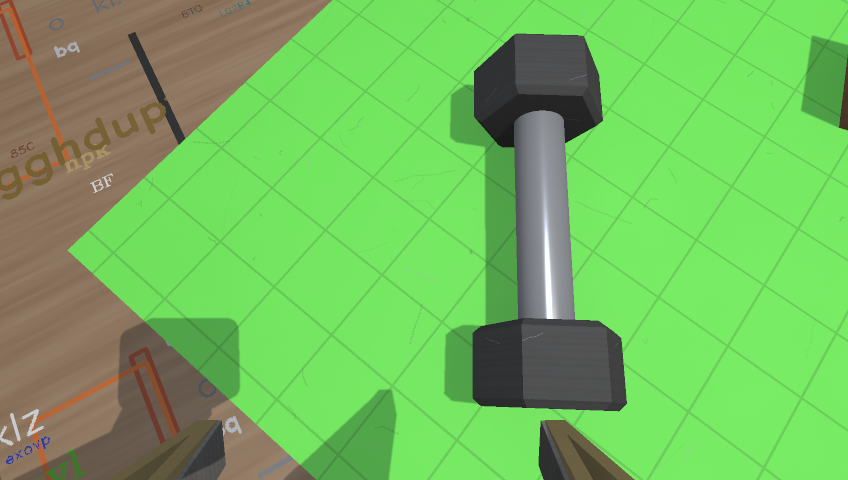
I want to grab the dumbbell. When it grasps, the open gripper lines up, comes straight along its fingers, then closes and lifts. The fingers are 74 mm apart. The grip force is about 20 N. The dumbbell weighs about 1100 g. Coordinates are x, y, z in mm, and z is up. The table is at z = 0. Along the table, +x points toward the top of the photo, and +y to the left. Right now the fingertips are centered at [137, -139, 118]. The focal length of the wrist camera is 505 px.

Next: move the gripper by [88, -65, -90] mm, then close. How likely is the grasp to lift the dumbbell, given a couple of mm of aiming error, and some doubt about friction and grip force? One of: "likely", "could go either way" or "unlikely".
likely

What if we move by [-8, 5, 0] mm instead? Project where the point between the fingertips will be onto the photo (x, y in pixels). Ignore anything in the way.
[360, 479]

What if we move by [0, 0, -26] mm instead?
[388, 436]

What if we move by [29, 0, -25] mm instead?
[390, 332]

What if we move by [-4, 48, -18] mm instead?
[205, 452]

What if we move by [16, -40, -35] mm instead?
[522, 378]

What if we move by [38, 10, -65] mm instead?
[372, 323]

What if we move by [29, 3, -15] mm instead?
[377, 326]
